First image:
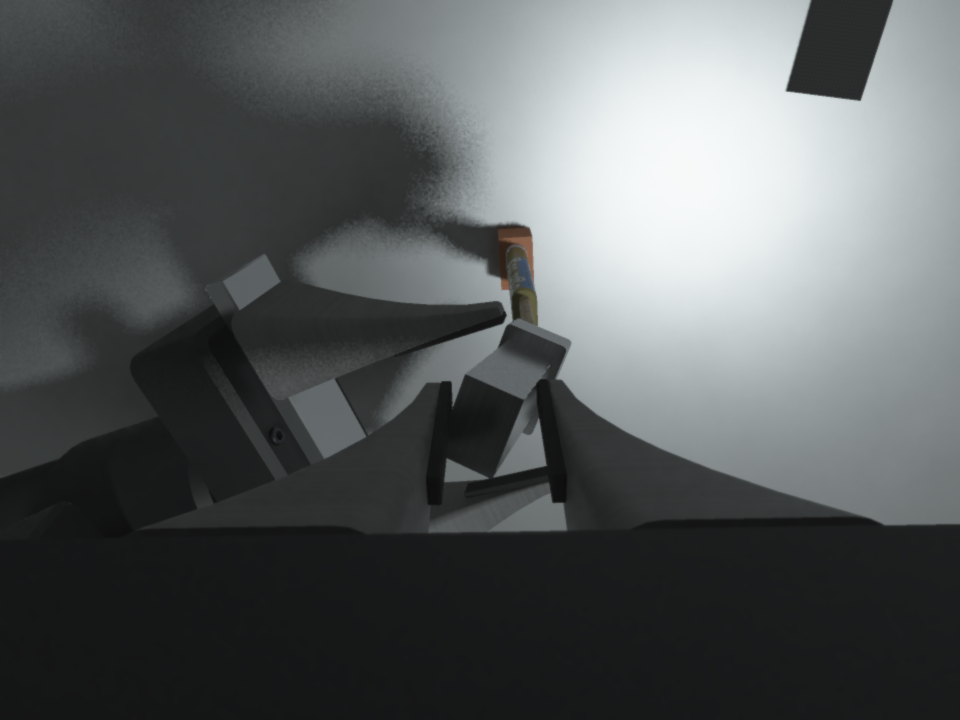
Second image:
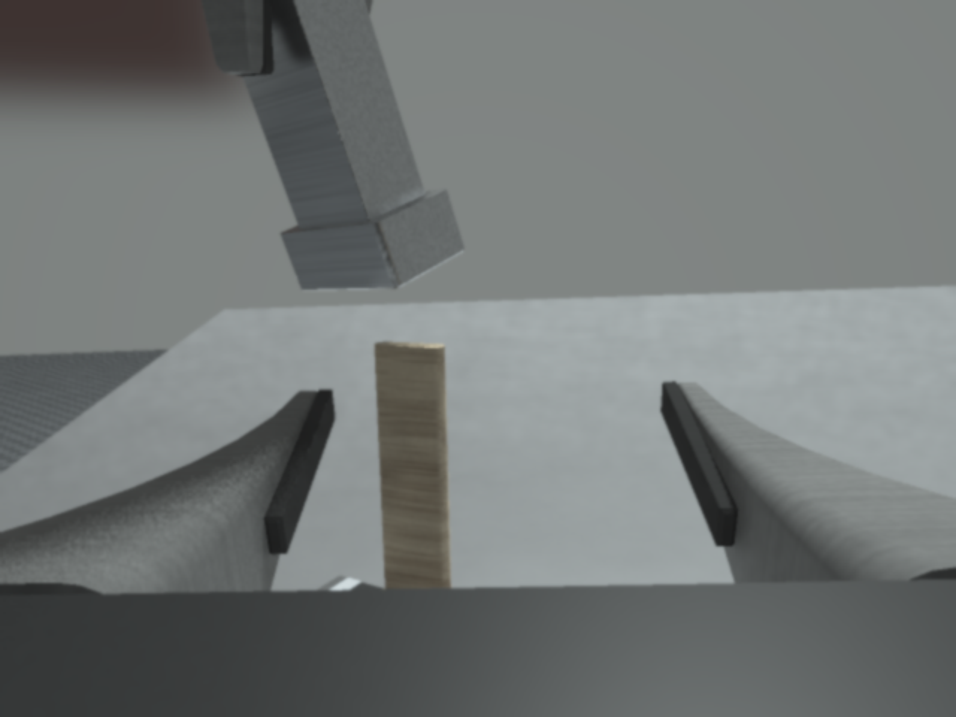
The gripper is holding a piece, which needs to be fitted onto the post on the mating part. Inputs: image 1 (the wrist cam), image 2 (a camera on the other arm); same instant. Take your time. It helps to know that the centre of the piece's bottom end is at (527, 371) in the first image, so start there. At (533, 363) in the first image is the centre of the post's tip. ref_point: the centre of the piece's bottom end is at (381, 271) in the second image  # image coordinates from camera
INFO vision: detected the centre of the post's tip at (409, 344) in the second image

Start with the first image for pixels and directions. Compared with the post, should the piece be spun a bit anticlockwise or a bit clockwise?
anticlockwise
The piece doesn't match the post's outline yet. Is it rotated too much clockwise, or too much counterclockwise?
It's rotated too much clockwise.
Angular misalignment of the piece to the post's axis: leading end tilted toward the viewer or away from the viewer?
away
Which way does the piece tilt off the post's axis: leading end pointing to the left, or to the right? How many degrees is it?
right, 13 degrees
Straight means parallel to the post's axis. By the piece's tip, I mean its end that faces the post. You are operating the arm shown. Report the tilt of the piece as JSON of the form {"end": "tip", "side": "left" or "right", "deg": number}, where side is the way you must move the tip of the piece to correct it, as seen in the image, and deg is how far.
{"end": "tip", "side": "left", "deg": 13}
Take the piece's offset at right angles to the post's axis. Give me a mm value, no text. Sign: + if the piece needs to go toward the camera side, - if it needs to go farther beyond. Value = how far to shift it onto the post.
-3.0
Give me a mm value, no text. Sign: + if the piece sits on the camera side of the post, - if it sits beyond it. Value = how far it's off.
3.0
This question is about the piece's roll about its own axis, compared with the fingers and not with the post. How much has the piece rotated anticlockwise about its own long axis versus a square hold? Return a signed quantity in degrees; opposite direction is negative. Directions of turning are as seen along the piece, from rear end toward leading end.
-22
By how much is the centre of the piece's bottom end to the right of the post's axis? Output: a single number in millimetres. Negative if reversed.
-1.9
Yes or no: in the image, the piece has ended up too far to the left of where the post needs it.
Yes
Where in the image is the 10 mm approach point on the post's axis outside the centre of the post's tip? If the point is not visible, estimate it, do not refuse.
(536, 380)
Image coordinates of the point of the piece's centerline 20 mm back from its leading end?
(507, 394)
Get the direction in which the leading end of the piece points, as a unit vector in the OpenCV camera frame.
[0.26, -0.21, 0.94]
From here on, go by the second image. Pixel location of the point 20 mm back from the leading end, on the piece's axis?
(332, 128)
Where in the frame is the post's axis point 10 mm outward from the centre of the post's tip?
(406, 274)
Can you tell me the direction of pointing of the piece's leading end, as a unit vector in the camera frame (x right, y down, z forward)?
[0.28, 0.89, 0.35]
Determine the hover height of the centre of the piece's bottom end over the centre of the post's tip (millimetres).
10.6 mm
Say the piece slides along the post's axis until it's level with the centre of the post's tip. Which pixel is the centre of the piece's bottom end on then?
(384, 346)
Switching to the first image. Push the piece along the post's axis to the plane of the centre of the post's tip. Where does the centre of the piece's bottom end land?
(524, 353)
